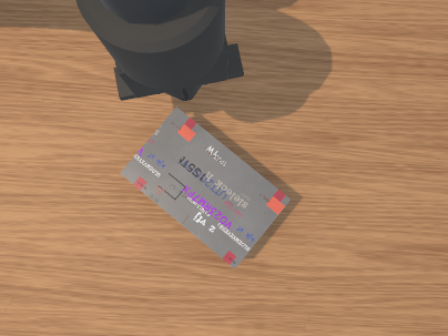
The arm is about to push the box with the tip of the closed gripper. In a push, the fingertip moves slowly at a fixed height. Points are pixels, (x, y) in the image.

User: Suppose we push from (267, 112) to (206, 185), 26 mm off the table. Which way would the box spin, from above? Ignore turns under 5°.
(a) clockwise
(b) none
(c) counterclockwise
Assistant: b
